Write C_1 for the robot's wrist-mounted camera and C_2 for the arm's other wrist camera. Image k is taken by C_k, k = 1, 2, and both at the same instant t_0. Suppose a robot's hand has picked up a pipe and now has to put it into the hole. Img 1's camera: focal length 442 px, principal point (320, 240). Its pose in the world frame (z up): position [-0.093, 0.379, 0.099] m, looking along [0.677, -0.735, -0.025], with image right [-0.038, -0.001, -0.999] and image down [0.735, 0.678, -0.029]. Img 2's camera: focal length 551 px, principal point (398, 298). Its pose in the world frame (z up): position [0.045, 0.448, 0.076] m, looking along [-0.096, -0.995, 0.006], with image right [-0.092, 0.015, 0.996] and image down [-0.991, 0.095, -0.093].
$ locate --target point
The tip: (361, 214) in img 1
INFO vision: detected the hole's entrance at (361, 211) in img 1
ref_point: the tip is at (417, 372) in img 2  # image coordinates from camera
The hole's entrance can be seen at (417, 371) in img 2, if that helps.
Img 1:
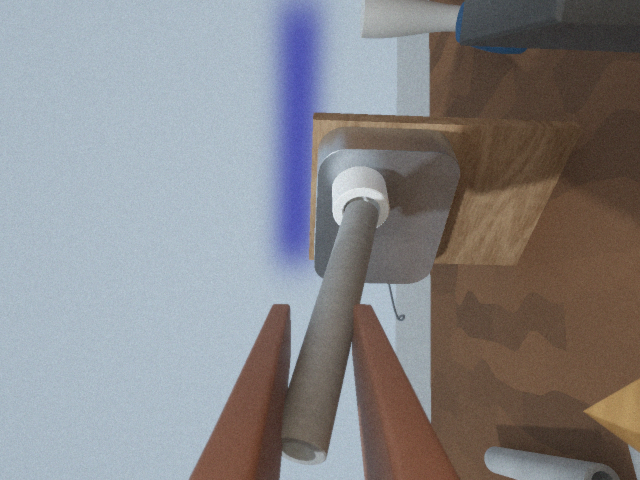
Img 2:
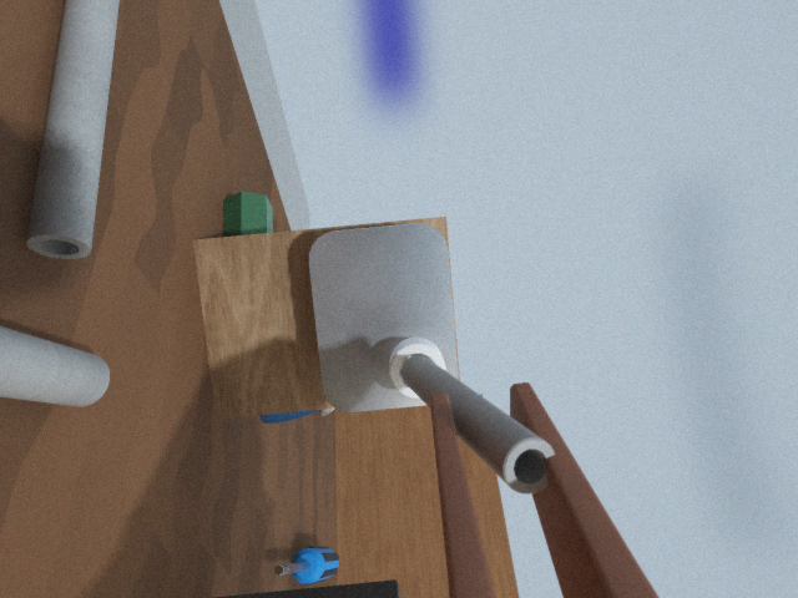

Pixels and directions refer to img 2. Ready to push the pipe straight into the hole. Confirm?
Not yet. Swing the pipe's rear end 13° left, pivoting on its tip. Then guide it straight in.
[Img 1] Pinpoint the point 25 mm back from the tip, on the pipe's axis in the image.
(348, 263)
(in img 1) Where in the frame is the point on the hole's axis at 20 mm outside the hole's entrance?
(365, 252)
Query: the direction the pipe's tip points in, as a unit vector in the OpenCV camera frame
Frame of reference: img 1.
[0.23, -0.63, 0.74]
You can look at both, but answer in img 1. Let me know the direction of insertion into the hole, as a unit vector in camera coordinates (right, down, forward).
[0.00, -0.68, 0.74]
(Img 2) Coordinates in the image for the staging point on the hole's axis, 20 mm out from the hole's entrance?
(420, 385)
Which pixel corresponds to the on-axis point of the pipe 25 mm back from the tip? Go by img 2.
(440, 391)
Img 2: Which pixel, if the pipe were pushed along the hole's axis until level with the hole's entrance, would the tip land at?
(417, 371)
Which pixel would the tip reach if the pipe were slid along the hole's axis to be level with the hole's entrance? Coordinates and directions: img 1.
(361, 211)
